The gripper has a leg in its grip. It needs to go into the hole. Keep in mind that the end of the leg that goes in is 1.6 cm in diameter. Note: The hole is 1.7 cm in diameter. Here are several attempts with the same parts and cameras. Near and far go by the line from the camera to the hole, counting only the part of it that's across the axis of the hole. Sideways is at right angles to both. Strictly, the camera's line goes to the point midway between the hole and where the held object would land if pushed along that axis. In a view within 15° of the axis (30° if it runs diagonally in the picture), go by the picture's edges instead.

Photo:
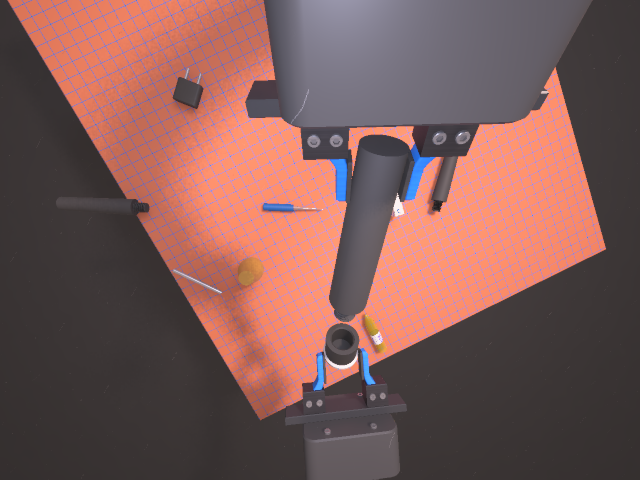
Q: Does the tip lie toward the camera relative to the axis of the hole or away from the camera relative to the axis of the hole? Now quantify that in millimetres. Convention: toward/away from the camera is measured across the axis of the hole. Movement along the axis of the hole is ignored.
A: away, 5.7 mm

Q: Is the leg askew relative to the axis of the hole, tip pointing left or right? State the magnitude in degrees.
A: left, 3°
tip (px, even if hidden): [344, 312]
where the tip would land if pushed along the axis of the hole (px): [341, 331]

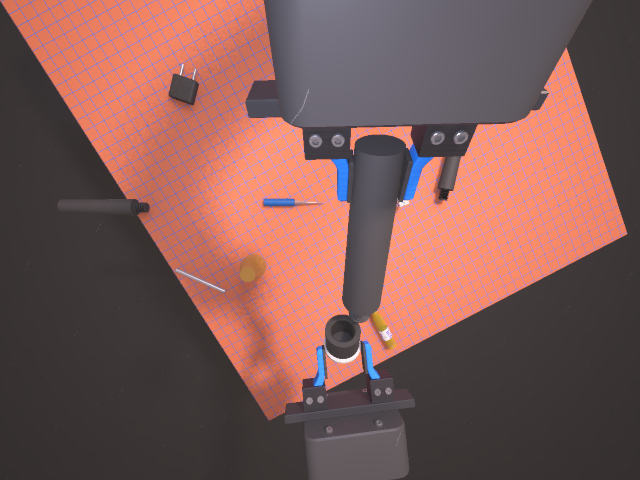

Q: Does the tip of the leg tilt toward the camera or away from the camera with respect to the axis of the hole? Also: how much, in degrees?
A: 0°

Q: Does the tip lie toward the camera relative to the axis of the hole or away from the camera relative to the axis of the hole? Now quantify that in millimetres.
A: away, 9.4 mm

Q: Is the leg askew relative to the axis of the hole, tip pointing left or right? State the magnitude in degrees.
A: 0°
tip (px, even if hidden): [359, 313]
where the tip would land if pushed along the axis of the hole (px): [358, 320]

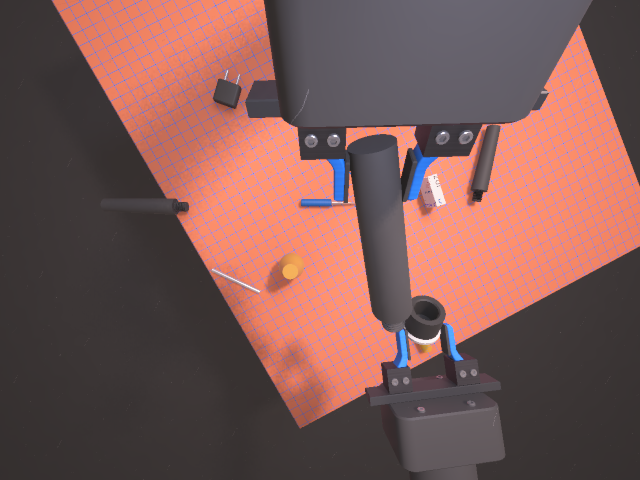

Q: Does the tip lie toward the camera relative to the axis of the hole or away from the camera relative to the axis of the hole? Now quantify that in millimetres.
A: toward, 22.5 mm

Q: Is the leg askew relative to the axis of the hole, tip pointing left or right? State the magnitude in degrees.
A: right, 11°
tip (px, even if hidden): [393, 323]
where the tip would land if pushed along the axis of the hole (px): [393, 324]

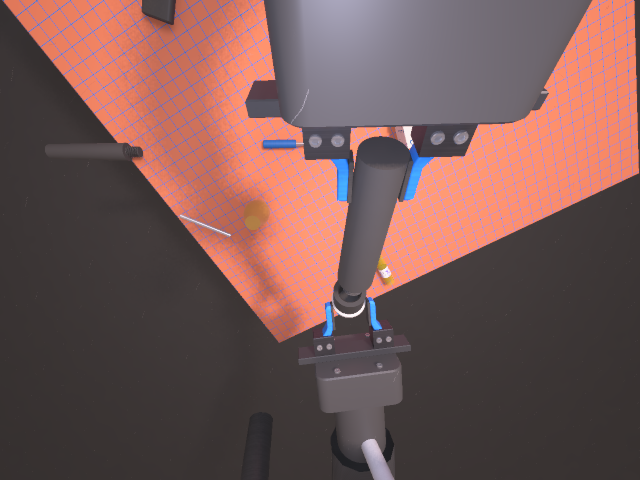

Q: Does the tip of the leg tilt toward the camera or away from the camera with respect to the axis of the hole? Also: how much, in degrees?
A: toward, 3°

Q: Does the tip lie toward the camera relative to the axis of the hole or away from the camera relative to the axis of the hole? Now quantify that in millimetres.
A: away, 2.1 mm

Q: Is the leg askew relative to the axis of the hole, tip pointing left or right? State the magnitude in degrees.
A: left, 1°
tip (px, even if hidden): [352, 286]
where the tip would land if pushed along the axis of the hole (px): [352, 288]

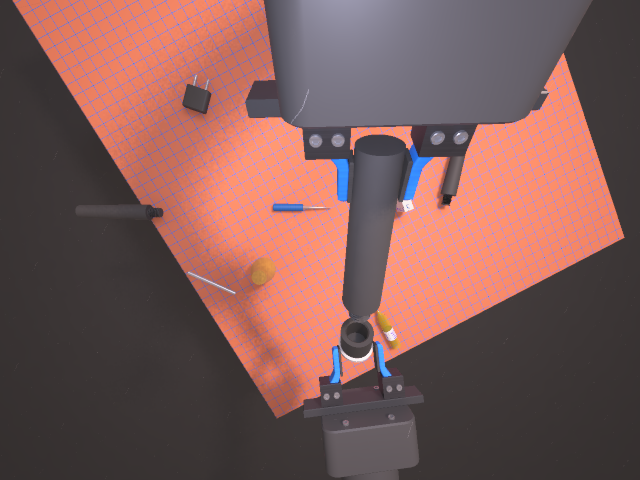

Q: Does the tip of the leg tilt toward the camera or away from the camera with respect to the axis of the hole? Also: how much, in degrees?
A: 0°

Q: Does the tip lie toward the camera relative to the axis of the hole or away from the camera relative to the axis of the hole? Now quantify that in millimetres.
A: 0.0 mm

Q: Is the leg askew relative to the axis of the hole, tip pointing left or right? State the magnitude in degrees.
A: 0°
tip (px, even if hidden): [359, 313]
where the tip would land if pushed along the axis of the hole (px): [357, 331]

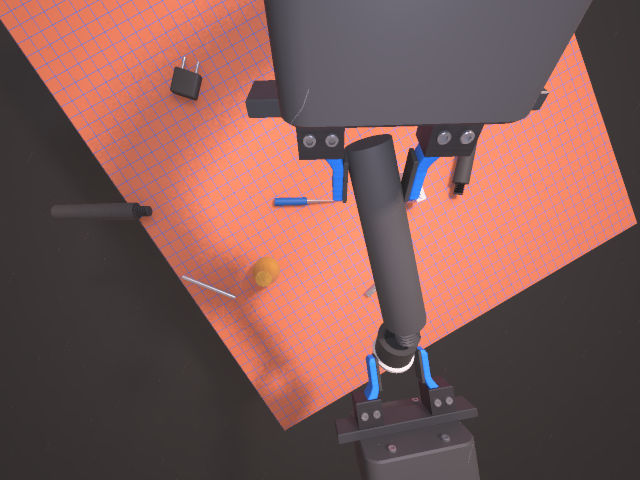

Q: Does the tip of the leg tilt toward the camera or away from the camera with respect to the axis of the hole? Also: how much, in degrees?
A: toward, 4°

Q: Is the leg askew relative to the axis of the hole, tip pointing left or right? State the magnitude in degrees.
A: right, 20°
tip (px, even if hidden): [408, 337]
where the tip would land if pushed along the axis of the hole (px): [407, 339]

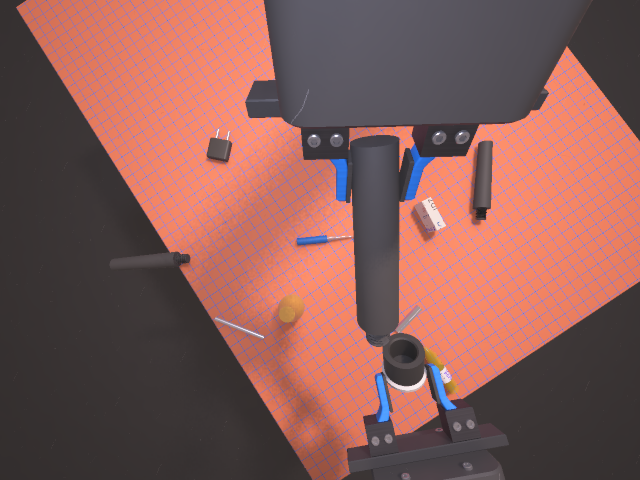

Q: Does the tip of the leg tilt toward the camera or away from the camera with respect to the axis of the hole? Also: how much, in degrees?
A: toward, 1°

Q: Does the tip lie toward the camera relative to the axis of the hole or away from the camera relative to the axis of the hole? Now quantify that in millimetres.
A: away, 6.0 mm

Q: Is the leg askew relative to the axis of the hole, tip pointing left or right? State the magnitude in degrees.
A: left, 3°
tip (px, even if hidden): [377, 337]
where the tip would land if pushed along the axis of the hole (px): [378, 341]

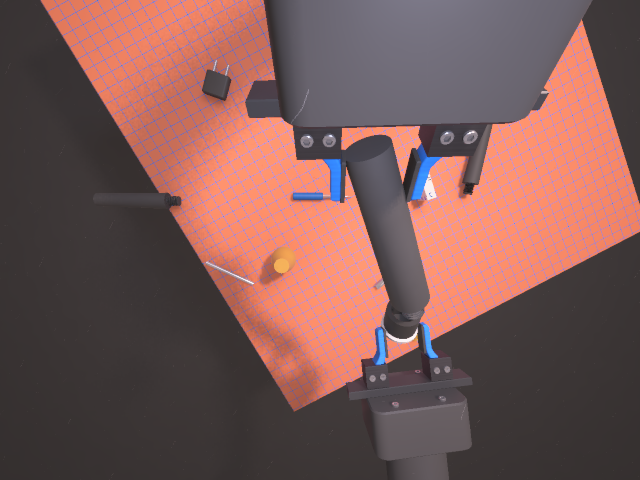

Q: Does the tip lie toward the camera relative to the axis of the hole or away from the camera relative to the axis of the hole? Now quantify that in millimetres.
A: toward, 6.7 mm

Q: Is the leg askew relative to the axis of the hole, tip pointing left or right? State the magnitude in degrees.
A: right, 18°
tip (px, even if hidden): [413, 310]
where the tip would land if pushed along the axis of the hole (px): [409, 321]
